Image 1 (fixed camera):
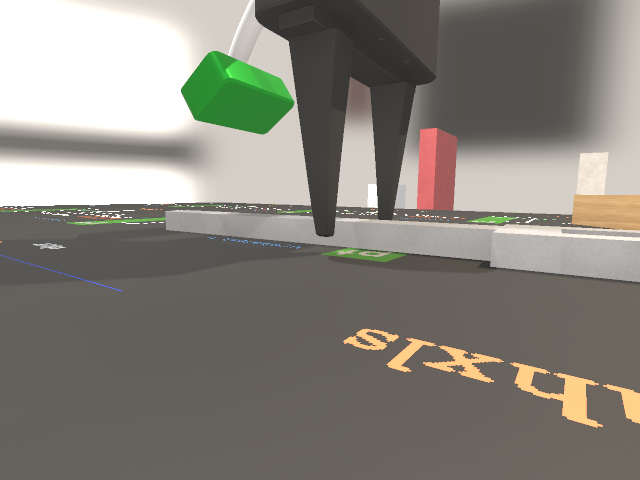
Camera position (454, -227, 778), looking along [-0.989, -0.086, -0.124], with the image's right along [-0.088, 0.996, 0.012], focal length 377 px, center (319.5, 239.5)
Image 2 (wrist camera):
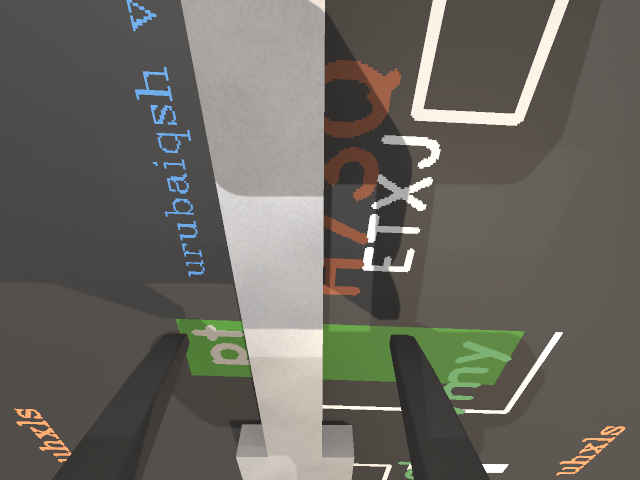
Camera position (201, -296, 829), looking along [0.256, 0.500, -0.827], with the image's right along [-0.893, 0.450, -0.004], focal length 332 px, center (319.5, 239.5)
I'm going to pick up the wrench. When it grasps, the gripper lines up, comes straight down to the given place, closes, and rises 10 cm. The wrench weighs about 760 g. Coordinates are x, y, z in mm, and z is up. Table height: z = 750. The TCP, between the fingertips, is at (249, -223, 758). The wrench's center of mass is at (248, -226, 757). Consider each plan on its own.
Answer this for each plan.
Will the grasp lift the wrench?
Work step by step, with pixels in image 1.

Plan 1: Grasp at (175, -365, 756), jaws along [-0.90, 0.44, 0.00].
Open fingertips: (133, 222) and (206, 217)
Their height above the table: 6 mm
Way in: clear.
Between the pads: nothing. They close 3 mm to the side of it.
Answer: No

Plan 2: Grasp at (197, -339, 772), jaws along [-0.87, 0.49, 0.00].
Open fingertips: (149, 200) and (228, 199)
Their height above the table: 22 mm
Way in: clear.
Between the pads: nothing. They close 9 mm short of it.
Answer: No

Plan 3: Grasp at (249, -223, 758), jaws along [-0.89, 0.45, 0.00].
Open fingertips: (329, 235) and (382, 226)
Their height above the table: 8 mm
Way in: clear.
The fingers overlap it by 6 mm from their tips.
Width at the pads: 22 mm
Once gripped, the pads press on it head-on.
Weight: about 760 g
Center of mass: (354, 232), 3 mm horizontally from the middle of where it's gripped
The pads can hold that.
Answer: Yes
